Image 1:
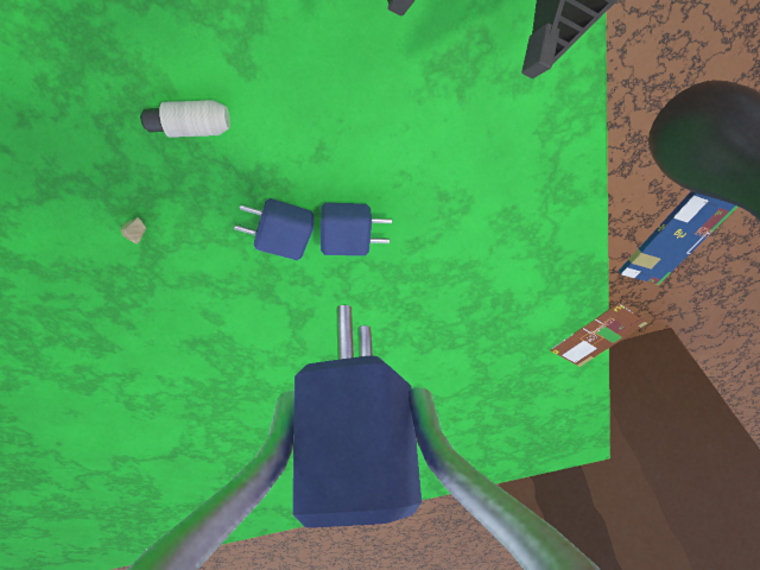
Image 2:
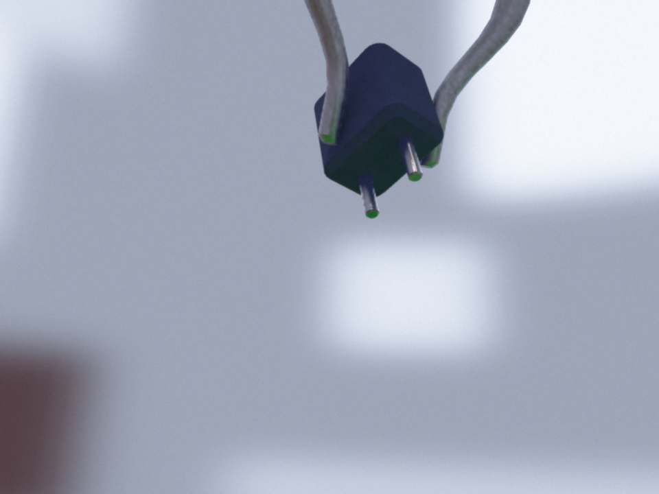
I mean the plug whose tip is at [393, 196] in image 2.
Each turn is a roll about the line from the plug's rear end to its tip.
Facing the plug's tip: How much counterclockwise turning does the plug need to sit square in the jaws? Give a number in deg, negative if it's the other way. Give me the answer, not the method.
18
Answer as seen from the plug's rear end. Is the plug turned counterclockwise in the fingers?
yes
